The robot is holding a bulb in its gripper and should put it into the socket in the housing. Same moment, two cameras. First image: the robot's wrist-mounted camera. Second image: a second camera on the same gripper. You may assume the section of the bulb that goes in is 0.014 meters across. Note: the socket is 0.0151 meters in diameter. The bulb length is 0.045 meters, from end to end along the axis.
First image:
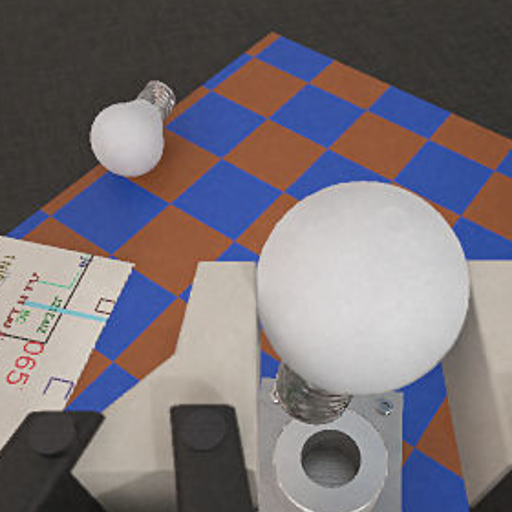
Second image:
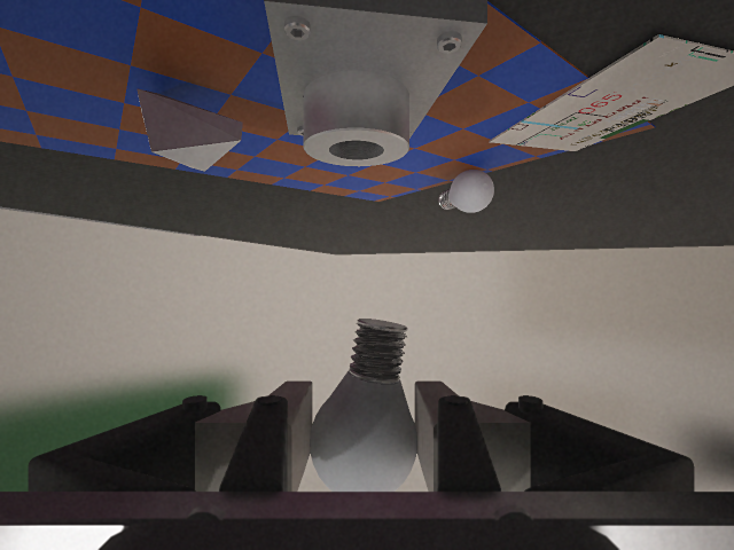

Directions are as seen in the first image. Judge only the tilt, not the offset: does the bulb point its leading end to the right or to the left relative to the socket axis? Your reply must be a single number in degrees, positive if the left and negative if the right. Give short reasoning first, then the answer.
Leading end at (312, 389)
30 mm back along its center line: (358, 293)
If it were straight, that would be at (322, 290)
The difference has a component of 35.9 px to the right
At about 7.49 px/mm, that's 35.9 / 7.49 = 4.8 mm
Its rear end leans asin(4.8 / 30) = 9° that way, so its leading end points to the left
Final answer: 9

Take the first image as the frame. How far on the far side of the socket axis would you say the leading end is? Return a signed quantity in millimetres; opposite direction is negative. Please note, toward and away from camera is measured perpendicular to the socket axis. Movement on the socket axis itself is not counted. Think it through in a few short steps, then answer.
The first image: leading end at (312, 389), socket at (330, 457)
The second image: leading end at (382, 322), socket at (356, 150)
Let g be the gap along the axis, d the offset away from the first image's camera, and s the offset to the right in the first image
s ≈ -6.1 mm
In the first image it looks 10.7 mm out along the axis: 0.34 g + 0.94 d + 0.06 s = 10.7
In the second image it looks 42.7 mm out along the axis: 0.94 g + 0.32 d - 0.06 s = 42.7
Solving: g = 46.8 mm, d = -5.2 mm
Final answer: -5.2
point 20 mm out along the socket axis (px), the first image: (337, 426)
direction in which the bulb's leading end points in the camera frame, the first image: [-0.21, 0.52, 0.83]
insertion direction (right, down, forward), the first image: [-0.04, 0.53, 0.85]
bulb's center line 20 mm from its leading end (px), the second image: (370, 398)
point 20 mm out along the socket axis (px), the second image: (356, 223)
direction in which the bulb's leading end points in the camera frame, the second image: [0.16, -0.99, 0.01]
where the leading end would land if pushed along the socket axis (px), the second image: (382, 145)
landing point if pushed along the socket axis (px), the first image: (303, 473)
